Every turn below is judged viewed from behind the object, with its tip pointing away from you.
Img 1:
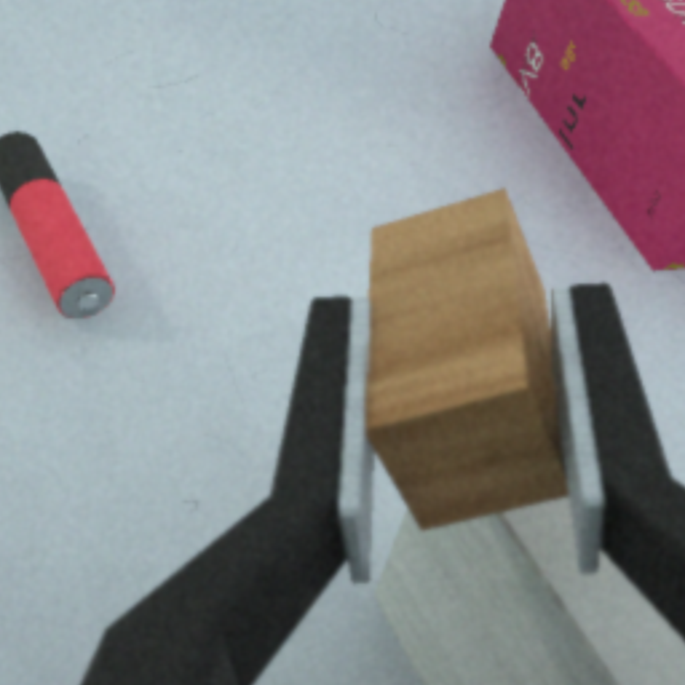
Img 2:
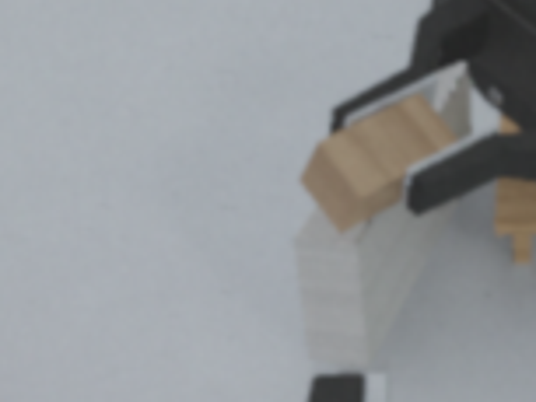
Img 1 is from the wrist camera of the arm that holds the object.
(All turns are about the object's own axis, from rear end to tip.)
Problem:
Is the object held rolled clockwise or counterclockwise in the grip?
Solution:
Counterclockwise
